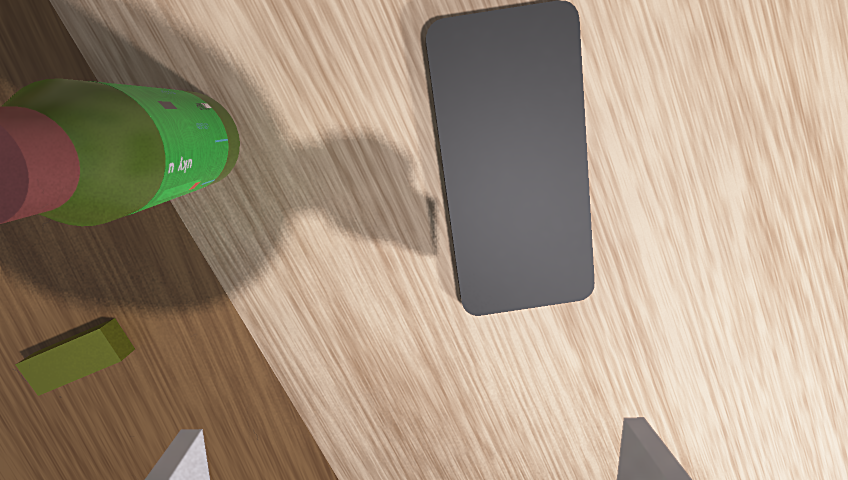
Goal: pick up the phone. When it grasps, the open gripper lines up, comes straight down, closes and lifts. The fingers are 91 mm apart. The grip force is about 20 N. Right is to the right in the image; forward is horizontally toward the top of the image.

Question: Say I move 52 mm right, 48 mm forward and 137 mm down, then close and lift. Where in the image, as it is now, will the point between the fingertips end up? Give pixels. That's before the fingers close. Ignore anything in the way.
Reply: [520, 172]

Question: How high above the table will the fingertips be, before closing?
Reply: 5 mm

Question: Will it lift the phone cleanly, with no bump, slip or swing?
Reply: Yes.

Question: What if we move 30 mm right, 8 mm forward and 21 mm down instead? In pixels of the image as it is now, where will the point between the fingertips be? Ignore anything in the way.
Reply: [529, 379]

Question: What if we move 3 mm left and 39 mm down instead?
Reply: [404, 371]

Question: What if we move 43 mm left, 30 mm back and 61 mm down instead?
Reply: [294, 414]

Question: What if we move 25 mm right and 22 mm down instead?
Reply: [508, 403]

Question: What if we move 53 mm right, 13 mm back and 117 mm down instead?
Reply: [525, 308]

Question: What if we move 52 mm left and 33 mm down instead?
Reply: [234, 385]
